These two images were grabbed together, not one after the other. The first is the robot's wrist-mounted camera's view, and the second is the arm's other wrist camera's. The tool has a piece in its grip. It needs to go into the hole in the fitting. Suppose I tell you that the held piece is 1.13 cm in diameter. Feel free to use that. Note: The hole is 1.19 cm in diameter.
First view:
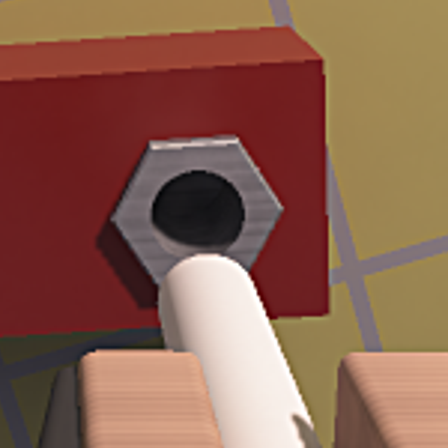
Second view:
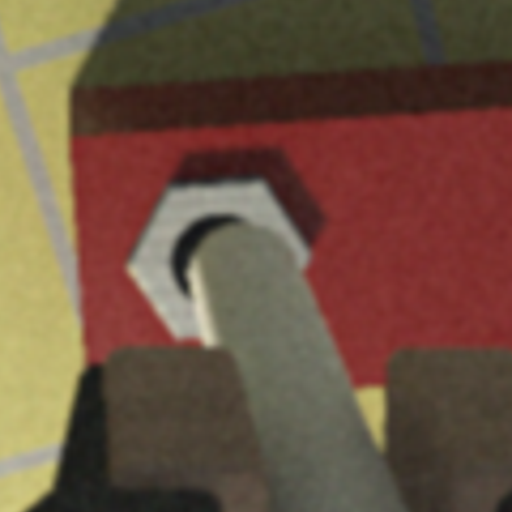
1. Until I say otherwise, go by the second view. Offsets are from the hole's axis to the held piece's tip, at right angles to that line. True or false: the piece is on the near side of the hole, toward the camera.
True
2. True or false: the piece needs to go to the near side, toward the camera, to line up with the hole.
False
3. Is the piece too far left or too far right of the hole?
right
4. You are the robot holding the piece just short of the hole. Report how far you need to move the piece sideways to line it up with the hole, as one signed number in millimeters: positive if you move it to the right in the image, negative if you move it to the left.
-2.1 mm
